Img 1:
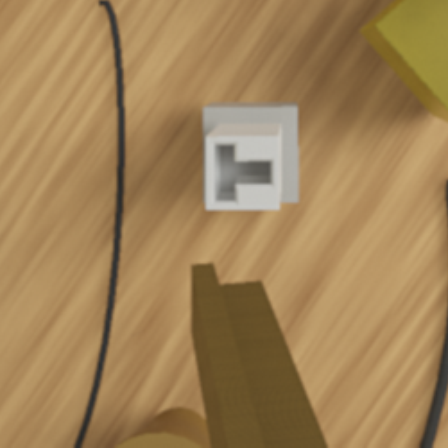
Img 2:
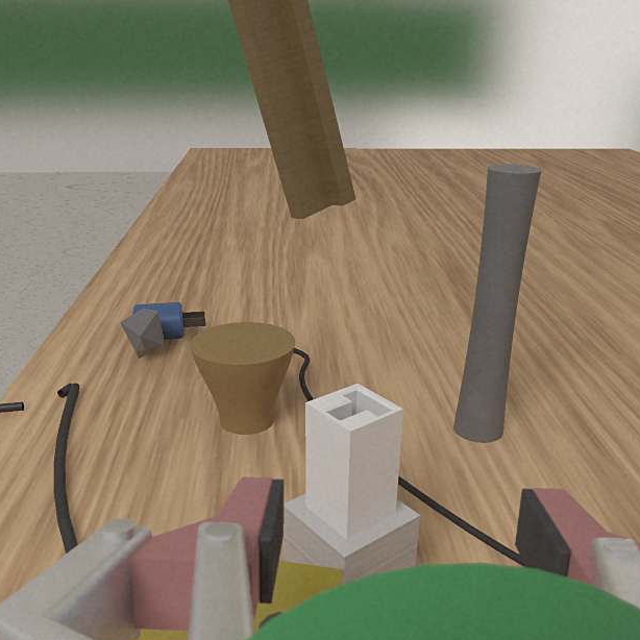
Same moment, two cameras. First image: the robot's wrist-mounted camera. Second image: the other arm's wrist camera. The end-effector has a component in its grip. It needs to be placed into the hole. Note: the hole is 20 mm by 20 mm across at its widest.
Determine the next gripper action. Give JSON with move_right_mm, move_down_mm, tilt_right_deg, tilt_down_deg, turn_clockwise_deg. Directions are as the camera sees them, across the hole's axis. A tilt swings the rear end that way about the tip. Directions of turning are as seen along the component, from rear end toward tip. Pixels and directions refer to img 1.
{"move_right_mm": -0.5, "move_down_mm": -21.1, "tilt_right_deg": -13, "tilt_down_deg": -9, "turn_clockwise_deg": 0}
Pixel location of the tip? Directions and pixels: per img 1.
(226, 295)
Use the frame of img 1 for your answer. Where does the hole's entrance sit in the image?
(242, 173)
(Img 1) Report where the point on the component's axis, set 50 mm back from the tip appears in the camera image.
(260, 414)
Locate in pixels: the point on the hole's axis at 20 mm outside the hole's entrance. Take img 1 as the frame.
(238, 182)
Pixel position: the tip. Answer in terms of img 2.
(318, 208)
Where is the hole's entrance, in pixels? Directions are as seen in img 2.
(354, 405)
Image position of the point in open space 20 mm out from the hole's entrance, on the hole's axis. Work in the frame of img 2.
(355, 355)
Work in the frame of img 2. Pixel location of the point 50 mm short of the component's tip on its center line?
(274, 47)
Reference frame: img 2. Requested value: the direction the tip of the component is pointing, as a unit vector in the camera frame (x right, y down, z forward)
[0.26, 0.84, 0.47]
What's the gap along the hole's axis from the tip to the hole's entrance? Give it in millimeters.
67.1 mm
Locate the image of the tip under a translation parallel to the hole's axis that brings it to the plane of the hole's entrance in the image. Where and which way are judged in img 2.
(317, 384)
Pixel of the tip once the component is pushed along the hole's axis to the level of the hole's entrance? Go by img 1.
(243, 234)
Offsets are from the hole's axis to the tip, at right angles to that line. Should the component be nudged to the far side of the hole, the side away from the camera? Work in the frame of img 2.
No
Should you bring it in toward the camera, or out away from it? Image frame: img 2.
In toward the camera
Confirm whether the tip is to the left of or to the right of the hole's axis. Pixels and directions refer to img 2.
Left
